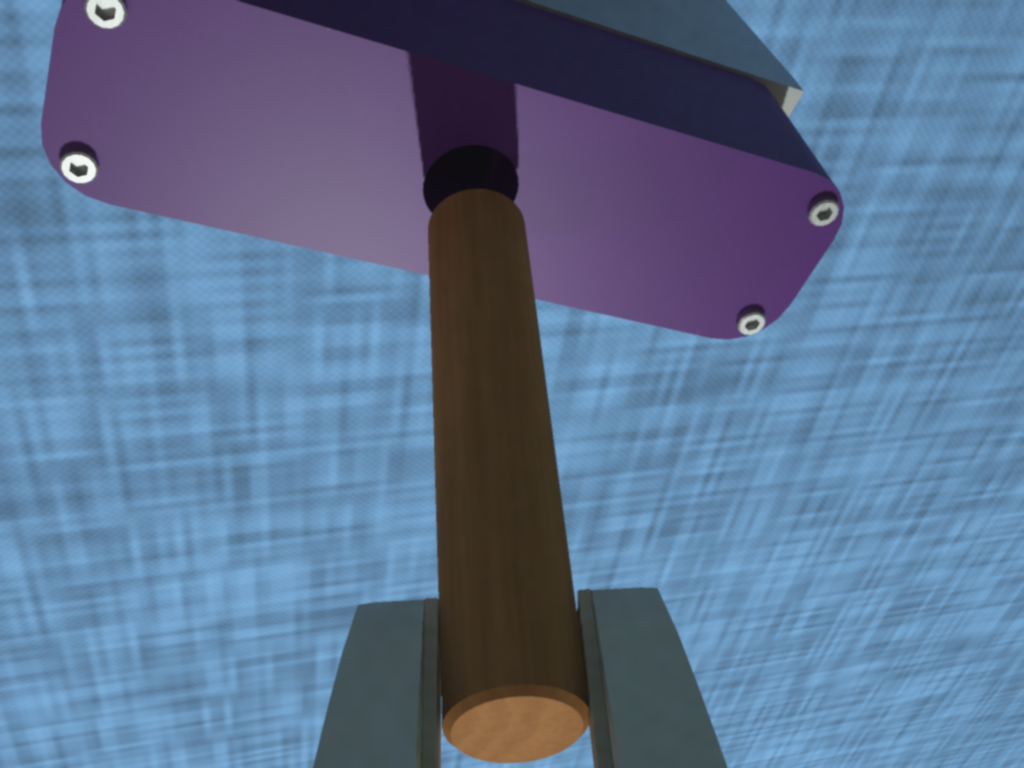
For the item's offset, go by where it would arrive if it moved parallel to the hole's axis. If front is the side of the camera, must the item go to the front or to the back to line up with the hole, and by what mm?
To the front, 2 mm.

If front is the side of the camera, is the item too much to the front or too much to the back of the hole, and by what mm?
Too much to the back, 2 mm.

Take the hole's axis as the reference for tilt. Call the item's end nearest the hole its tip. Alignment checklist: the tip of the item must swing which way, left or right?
left
